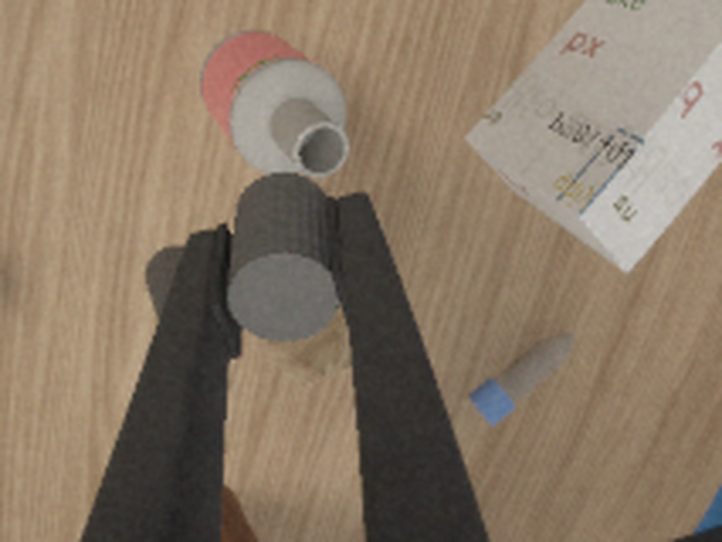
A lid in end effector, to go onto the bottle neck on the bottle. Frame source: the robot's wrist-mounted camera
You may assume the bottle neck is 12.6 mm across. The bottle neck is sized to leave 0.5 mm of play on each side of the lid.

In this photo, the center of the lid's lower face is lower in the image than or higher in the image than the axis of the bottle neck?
lower
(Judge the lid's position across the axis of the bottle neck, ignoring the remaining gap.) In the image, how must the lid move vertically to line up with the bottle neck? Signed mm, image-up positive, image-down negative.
+5 mm
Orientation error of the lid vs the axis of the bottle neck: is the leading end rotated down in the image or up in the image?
up
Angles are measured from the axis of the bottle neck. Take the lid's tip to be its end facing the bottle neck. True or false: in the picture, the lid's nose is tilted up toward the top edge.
True
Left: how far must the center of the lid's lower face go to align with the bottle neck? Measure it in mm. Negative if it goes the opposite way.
-14
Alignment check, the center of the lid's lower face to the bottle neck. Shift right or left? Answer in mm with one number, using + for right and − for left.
14
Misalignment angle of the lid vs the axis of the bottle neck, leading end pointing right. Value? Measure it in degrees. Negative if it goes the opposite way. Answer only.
17.1
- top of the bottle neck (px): (321, 150)
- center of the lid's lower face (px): (283, 214)
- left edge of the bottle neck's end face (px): (293, 153)
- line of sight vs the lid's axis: 31.5°
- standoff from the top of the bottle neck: 18 mm
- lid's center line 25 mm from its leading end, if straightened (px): (328, 275)
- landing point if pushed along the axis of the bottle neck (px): (257, 179)
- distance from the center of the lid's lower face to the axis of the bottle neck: 15 mm
